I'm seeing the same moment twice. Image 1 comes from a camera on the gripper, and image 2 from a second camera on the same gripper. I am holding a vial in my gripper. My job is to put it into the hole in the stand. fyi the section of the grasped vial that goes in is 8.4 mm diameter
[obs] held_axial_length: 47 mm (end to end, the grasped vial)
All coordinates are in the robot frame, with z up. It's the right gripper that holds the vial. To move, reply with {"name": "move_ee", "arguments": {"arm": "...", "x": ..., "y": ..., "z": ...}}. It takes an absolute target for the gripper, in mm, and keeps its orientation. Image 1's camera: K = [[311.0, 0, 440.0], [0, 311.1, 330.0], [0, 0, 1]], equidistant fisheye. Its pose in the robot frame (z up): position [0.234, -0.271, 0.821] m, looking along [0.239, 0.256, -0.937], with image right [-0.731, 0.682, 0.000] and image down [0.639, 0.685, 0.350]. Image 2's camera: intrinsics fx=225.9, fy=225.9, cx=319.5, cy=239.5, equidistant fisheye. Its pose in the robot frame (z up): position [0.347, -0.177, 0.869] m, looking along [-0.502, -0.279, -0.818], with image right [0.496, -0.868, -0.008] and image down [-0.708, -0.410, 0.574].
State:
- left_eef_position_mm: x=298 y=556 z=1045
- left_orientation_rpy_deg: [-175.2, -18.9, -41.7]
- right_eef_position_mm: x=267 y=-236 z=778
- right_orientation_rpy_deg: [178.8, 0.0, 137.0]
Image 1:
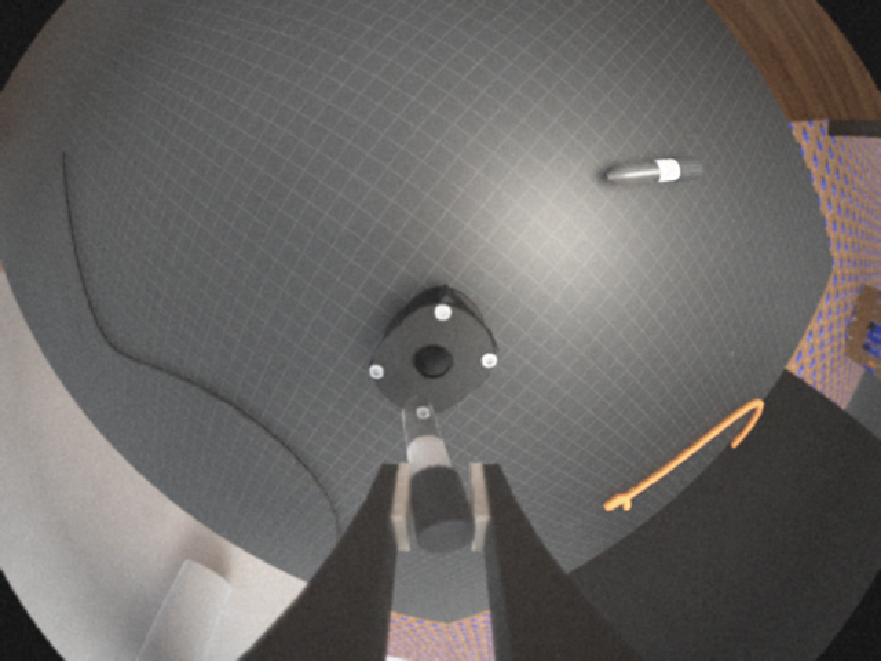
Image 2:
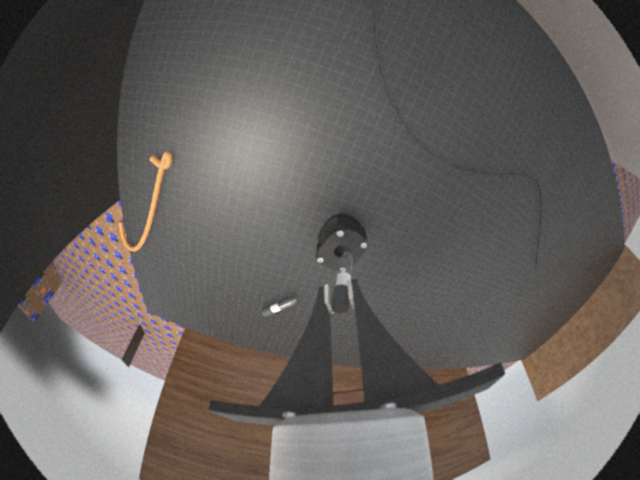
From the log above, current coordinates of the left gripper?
x=298 y=556 z=1045
